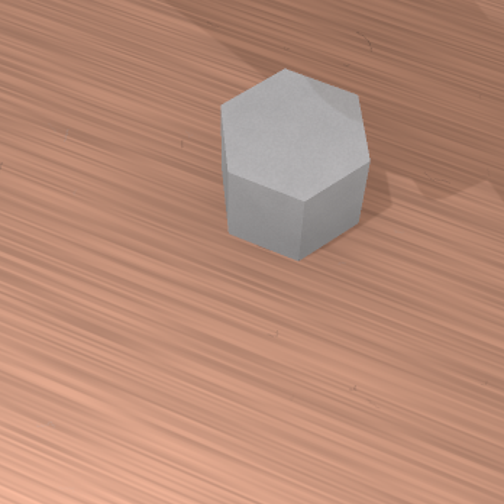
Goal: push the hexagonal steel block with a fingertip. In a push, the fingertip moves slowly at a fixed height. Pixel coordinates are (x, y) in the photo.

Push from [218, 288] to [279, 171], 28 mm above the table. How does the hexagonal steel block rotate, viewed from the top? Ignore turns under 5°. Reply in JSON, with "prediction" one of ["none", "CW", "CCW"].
{"prediction": "none"}
